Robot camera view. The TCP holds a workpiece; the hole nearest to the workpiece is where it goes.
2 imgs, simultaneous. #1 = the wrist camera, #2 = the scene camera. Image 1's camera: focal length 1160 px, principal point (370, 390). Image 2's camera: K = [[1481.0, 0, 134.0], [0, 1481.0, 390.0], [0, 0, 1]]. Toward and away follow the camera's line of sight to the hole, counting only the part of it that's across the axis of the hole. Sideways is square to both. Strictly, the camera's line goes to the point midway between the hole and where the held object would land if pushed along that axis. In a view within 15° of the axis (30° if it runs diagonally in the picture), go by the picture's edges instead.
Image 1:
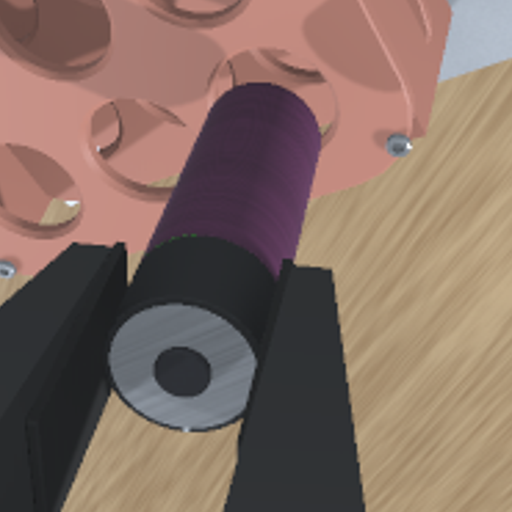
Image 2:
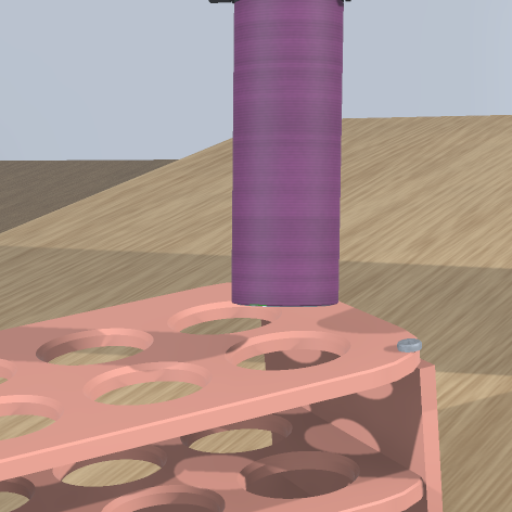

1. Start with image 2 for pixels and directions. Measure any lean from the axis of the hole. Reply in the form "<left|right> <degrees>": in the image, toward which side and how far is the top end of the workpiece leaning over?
right 5.7
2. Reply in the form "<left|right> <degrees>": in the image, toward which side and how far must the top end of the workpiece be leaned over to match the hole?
left 5.7
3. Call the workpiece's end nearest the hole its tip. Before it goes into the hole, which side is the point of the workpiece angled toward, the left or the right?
It's angled toward the left.
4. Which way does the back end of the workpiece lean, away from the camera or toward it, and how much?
Away from the camera, 12.6 degrees.
